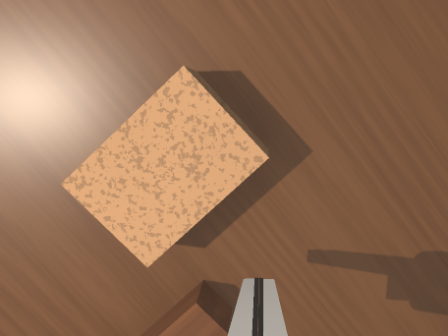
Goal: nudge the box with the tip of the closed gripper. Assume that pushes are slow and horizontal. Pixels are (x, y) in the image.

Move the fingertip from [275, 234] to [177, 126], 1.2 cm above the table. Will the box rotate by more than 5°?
Yes.
